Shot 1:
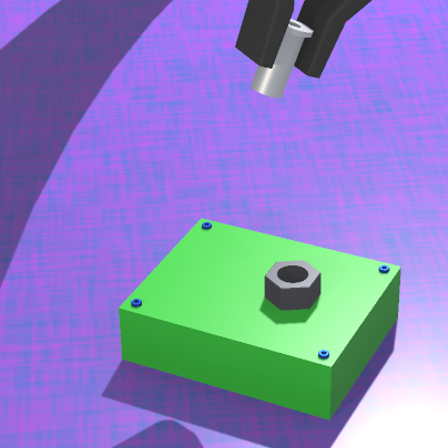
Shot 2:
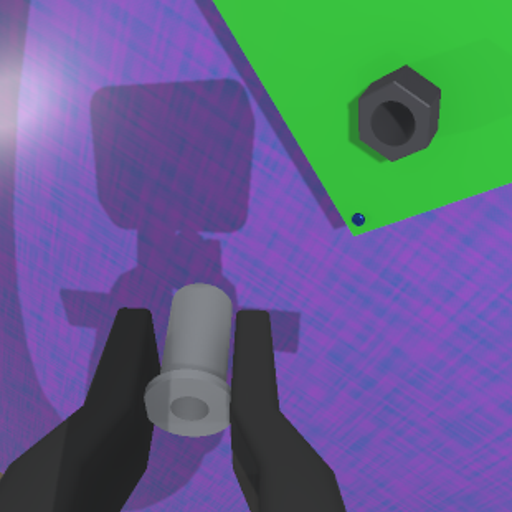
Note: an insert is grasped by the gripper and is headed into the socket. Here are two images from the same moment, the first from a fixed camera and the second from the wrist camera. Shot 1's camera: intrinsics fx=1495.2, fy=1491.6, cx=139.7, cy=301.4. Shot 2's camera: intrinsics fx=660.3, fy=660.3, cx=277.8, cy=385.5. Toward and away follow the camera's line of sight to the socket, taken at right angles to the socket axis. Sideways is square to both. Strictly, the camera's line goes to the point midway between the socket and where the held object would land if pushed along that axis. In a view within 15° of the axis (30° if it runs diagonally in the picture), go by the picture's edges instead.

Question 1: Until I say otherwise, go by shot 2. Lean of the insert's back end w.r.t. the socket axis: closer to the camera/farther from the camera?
closer
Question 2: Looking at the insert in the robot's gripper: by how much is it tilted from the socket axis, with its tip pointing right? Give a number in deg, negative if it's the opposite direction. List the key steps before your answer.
Tip at (202, 306)
20 mm back along its center line: (193, 379)
If it were straight, that would be at (150, 373)
The difference has a component of 38.7 px right
At about 5.43 px/mm, that's 38.7 / 5.43 = 7.1 mm
Its back end leans asin(7.1 / 20) = 21° that way, so its tip points left
=> -21
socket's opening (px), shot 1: (292, 274)
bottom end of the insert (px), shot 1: (266, 91)
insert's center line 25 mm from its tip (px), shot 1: (290, 28)
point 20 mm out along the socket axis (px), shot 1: (293, 232)
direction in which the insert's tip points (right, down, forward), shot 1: [-0.32, 0.87, 0.38]
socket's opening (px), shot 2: (392, 124)
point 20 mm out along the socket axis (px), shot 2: (368, 159)
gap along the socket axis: 86.6 mm
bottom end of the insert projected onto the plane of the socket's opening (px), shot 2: (351, 114)
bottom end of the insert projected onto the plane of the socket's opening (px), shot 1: (266, 282)
